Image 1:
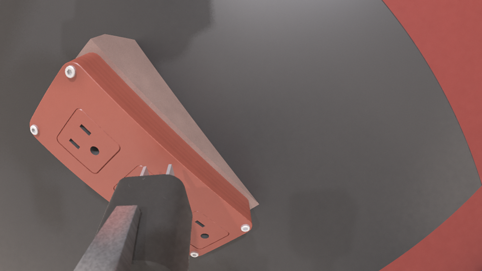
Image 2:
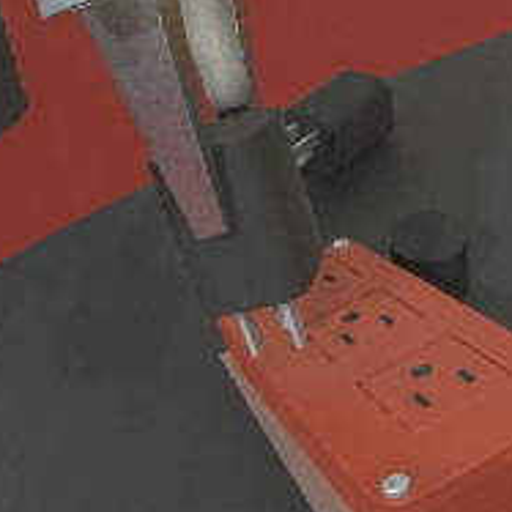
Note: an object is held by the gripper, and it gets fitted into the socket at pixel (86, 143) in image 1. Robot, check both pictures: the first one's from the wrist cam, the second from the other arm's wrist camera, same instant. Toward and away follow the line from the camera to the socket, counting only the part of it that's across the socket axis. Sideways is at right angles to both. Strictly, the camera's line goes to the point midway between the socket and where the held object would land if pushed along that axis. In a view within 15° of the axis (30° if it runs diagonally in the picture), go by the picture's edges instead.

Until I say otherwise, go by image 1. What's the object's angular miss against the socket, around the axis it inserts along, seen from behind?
33.8 degrees clockwise
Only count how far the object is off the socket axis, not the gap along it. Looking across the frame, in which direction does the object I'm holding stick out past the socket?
To the right.
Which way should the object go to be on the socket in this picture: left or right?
left
